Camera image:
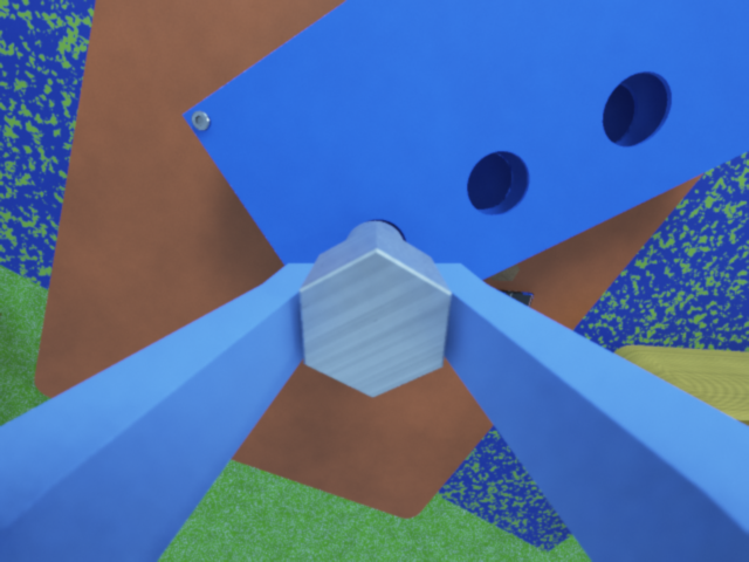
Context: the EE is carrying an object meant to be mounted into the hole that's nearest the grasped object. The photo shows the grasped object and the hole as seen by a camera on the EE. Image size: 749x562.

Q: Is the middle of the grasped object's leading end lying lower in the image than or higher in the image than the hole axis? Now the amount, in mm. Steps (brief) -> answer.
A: Leading end at [374, 250], hole at [378, 248]
Gap along the axis ≈ 7.3 mm
Pushed straight in, it lands at [374, 245]
Its miss has a component of 2.8 px up in the image
Scale that way ≈ 2.23 px/mm
Offset = 2.8 / 2.23 = 1.3 mm
So: higher, 1.3 mm
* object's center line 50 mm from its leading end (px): [374, 299]
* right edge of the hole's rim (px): [407, 248]
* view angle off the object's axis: 15 degrees
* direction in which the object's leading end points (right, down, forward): [0.00, -0.36, 0.93]
